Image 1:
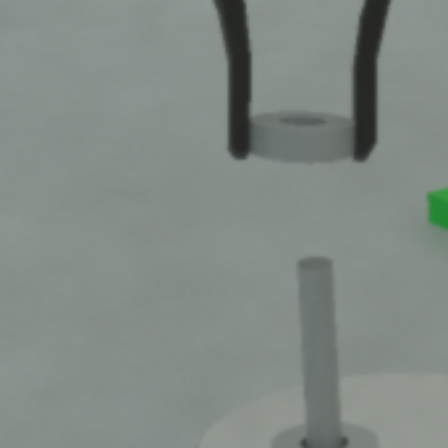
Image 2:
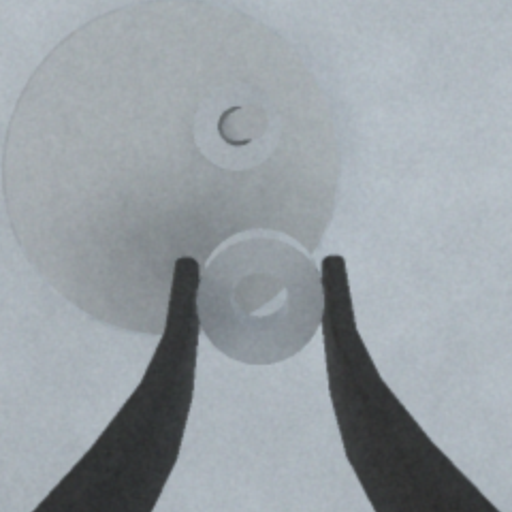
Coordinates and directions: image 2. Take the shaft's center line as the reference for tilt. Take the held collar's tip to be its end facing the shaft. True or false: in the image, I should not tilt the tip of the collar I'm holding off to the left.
False
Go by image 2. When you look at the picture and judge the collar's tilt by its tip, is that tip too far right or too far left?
The tip is too far right.
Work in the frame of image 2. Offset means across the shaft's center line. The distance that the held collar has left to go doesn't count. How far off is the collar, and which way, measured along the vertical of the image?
28 mm toward the bottom
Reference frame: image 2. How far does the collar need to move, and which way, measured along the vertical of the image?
28 mm toward the top
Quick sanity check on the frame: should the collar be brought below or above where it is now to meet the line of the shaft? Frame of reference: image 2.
Above
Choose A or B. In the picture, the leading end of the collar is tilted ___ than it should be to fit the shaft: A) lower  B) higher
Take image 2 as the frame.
B
